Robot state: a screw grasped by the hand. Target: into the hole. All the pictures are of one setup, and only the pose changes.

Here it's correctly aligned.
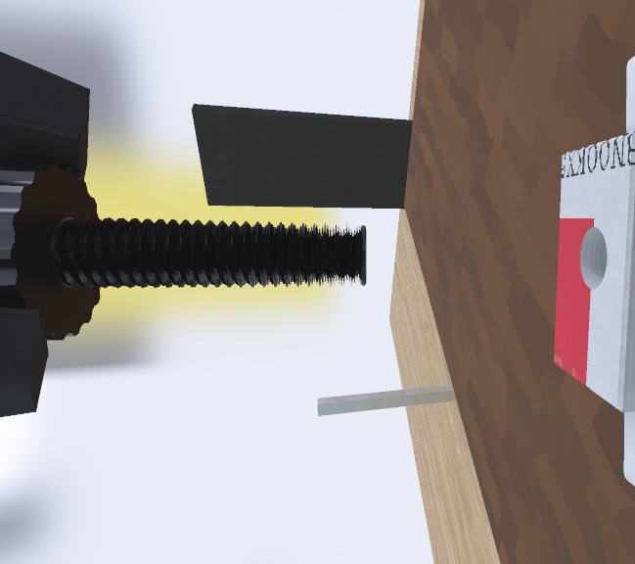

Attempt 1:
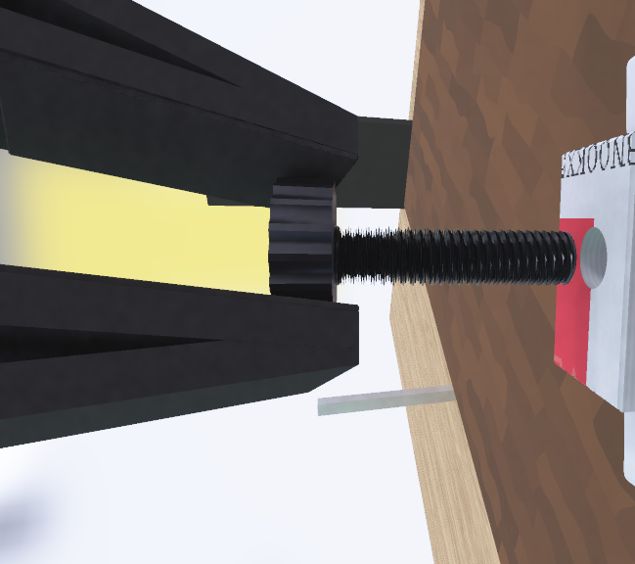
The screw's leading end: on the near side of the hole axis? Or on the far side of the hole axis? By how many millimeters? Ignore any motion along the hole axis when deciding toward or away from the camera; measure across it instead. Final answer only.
2 mm to the far side
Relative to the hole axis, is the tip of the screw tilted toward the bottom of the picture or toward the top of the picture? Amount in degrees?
0°
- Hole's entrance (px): (592, 258)
